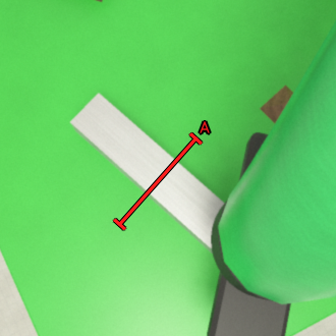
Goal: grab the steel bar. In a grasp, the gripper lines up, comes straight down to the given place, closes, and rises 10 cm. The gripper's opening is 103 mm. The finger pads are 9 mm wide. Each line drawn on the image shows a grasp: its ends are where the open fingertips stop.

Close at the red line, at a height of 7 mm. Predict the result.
It's held firmly, and lifts cleanly.
